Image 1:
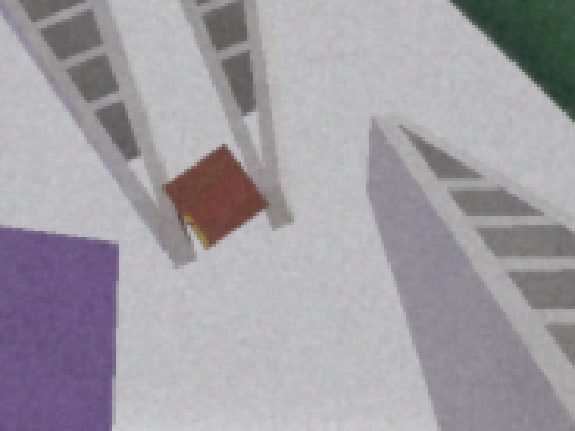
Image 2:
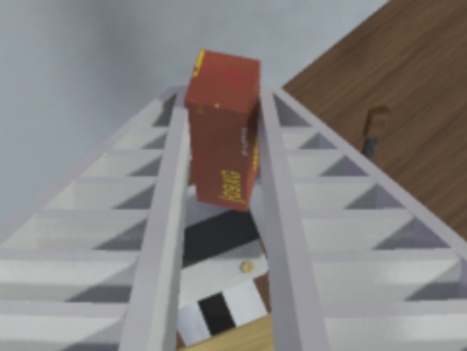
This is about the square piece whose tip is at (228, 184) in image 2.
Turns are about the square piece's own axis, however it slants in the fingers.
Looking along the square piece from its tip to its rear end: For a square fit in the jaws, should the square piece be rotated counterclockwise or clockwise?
Clockwise
